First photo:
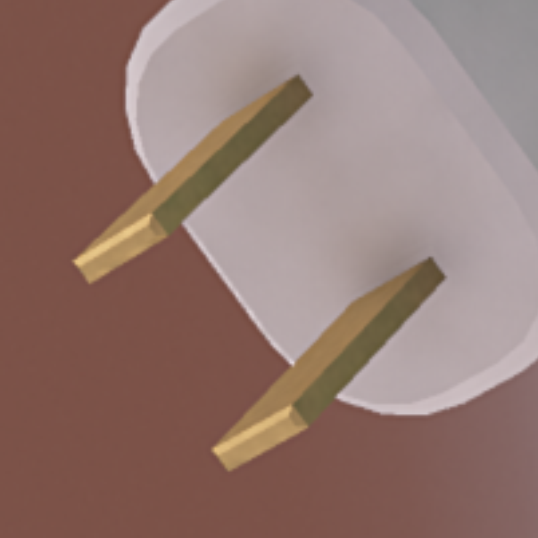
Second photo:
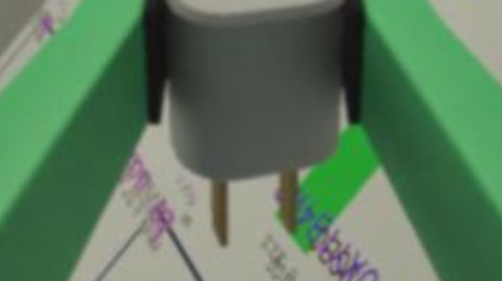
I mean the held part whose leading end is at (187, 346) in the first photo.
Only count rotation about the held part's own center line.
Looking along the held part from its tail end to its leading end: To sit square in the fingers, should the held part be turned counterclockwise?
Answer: no
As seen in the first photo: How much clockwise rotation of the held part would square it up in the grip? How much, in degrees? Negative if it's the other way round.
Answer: -16
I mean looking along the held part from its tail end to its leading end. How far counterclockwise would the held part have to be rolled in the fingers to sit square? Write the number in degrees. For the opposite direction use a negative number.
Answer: -16
